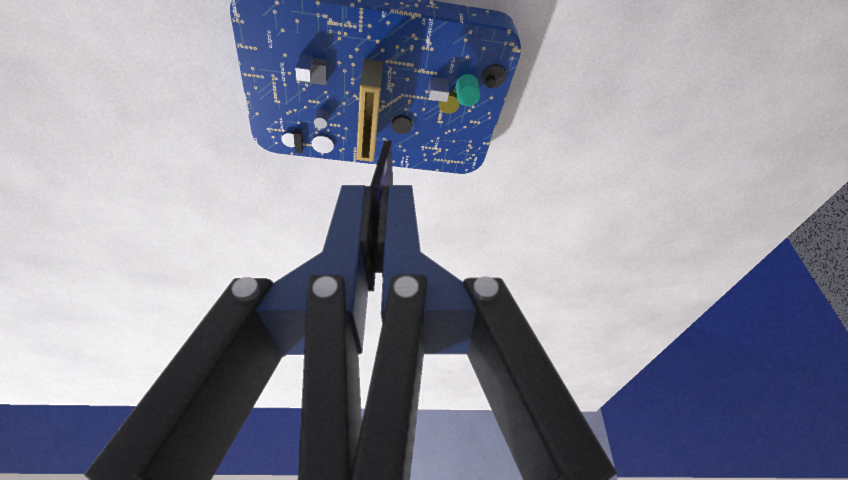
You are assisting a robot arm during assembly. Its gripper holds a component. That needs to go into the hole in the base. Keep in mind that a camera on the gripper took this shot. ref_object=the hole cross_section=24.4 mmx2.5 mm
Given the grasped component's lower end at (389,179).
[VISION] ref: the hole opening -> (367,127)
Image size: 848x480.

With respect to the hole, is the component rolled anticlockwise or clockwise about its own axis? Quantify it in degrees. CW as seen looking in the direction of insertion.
9° anticlockwise
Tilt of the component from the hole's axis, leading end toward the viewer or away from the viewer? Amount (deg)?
21° away
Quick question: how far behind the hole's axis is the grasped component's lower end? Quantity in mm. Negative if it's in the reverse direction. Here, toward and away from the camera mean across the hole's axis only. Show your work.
Leading end at (389,179), hole at (367,127)
Gap along the axis ≈ 12.3 mm
Pushed straight in, it lands at (391,151)
Its miss has a component of 21.8 px away from the viewer
Scale that way ≈ 2.55 px/mm
Offset = 21.8 / 2.55 = 8.5 mm
=> +8.5
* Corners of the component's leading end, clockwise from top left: (384,140), (391,140), (394,214), (387,214)
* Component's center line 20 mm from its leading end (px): (382,209)
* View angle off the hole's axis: 38°
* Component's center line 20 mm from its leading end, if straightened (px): (386,230)
